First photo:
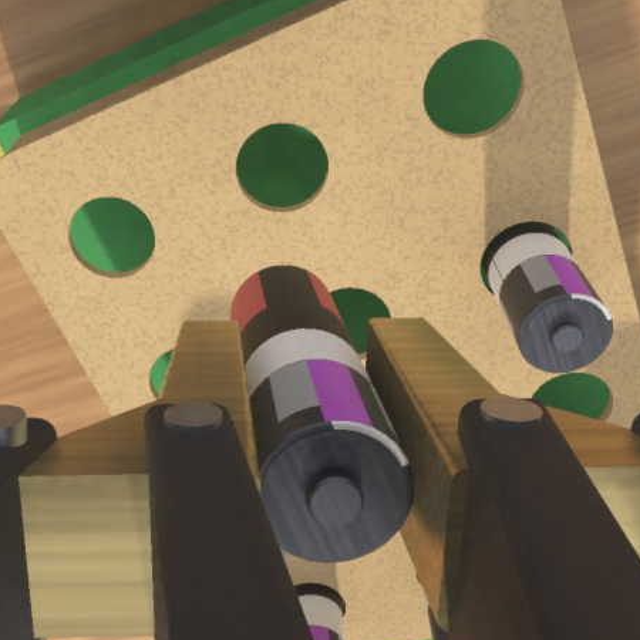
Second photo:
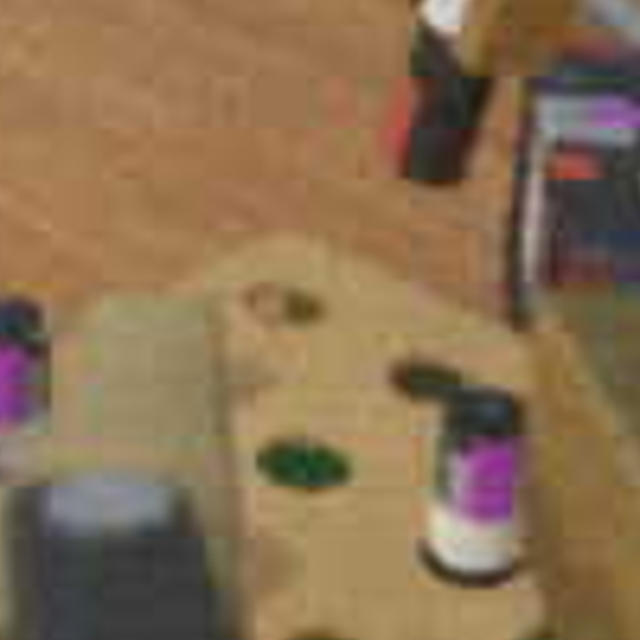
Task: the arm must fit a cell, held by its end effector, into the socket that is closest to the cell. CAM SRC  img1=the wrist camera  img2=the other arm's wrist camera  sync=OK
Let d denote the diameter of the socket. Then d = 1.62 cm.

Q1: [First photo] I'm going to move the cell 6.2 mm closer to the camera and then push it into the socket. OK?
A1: Not yet. Swing the cell's back end 5 degrees left and 9 degrees farther from the camera, pivoting on its leading end. Then make that move, and slide it straight in.
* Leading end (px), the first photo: (281, 313)
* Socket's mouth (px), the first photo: (281, 168)
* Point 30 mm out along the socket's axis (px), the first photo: (282, 237)
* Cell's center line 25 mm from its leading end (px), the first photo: (301, 384)
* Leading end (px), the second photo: (423, 167)
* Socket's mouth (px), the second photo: (434, 378)
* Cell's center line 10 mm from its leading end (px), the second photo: (440, 113)
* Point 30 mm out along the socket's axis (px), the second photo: (450, 227)
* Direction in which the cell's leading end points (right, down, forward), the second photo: [-0.20, 0.80, 0.57]
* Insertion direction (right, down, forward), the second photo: [-0.01, 0.82, 0.57]
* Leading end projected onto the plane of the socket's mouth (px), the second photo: (402, 385)
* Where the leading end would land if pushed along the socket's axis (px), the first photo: (280, 202)
